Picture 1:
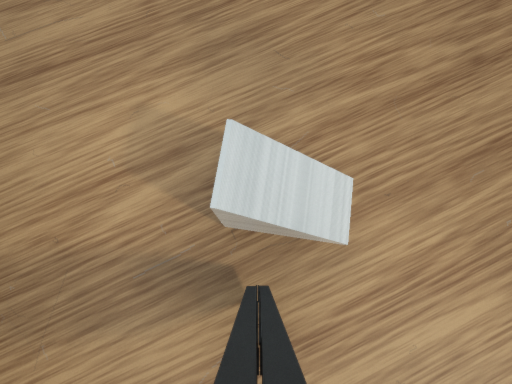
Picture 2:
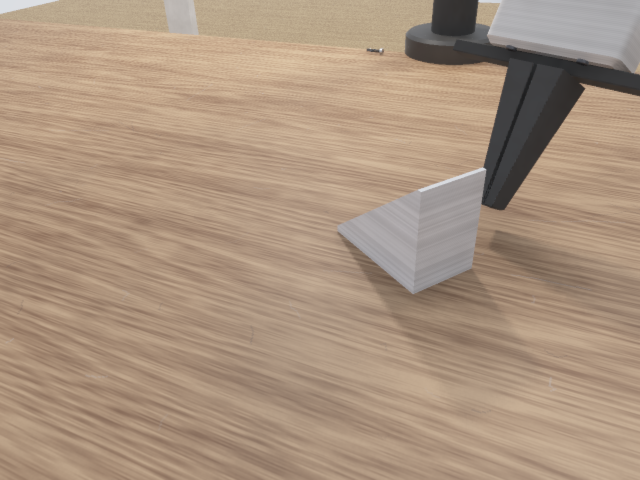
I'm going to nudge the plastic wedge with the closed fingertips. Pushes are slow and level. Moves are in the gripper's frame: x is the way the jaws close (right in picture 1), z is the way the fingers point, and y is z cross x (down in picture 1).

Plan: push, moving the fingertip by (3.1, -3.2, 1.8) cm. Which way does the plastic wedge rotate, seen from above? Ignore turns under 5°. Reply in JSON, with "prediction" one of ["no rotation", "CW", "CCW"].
{"prediction": "CCW"}
